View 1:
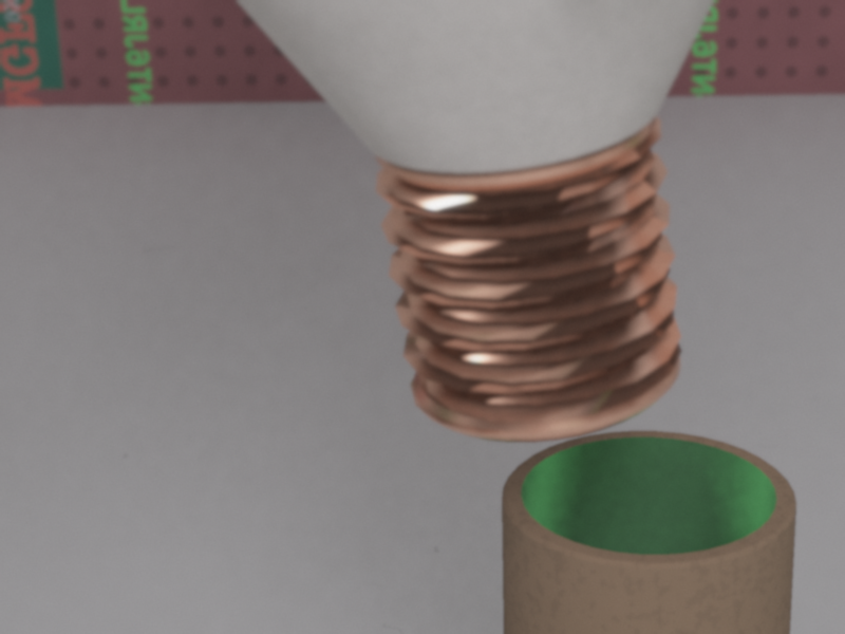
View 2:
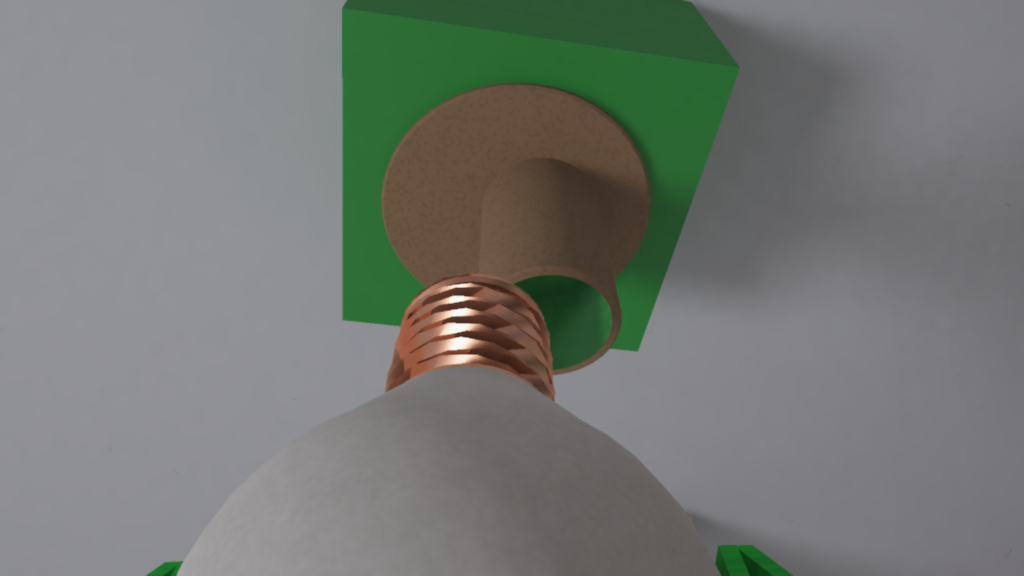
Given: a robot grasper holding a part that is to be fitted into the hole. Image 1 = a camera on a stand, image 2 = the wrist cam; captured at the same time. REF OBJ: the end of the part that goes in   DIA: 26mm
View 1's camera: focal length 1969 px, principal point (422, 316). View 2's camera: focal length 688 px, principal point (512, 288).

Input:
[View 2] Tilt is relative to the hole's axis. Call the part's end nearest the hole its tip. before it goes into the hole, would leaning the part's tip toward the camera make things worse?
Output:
no
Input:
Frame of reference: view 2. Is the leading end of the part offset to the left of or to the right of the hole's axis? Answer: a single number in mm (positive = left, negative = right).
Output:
14.2
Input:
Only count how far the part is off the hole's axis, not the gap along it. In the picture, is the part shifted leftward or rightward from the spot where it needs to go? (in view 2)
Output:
It's shifted leftward.
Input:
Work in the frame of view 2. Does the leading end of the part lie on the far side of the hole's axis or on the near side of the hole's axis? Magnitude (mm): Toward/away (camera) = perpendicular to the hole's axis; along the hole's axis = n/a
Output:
near side, 17.6 mm
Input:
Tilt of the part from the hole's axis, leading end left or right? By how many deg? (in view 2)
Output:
0°
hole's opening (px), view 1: (648, 492)
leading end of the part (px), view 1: (547, 380)
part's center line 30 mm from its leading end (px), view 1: (506, 73)
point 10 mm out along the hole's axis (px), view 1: (649, 407)
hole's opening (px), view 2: (548, 325)
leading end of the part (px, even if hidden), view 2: (474, 334)
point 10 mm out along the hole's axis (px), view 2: (551, 357)
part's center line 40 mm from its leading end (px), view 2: (462, 520)
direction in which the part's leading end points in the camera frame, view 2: [-0.01, -0.52, 0.86]
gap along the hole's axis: 22.1 mm
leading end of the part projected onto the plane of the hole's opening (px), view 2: (478, 259)
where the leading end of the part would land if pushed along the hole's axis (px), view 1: (548, 587)
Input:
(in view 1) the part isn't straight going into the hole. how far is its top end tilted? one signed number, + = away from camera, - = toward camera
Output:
-3°
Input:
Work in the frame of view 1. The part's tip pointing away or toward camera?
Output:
away
